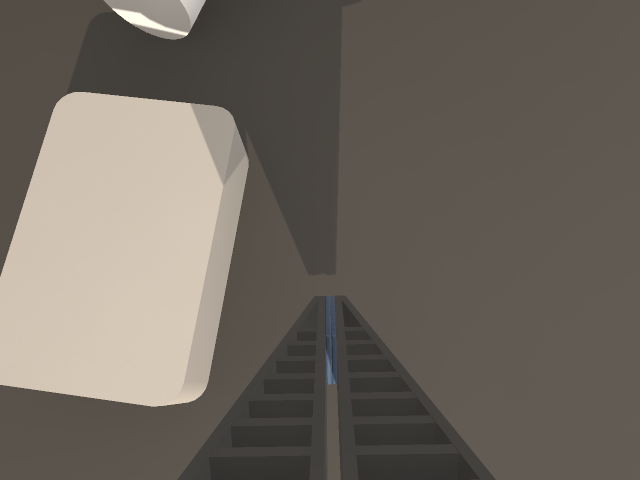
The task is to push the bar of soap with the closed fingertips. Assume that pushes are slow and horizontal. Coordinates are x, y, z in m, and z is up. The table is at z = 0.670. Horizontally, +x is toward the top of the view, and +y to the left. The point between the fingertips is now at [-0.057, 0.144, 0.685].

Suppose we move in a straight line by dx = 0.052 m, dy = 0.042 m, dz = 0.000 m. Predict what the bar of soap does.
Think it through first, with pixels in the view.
The push goes from [330, 317] to [201, 156].
In the view, it goes mostly up.
The center of mass is at [131, 246].
The push's line passes right of the center of mass.
Pushing up, right of the center of mass, turns it counterclockwise.
Answer: It slides, and turns counterclockwise by about 20° (seen from above).
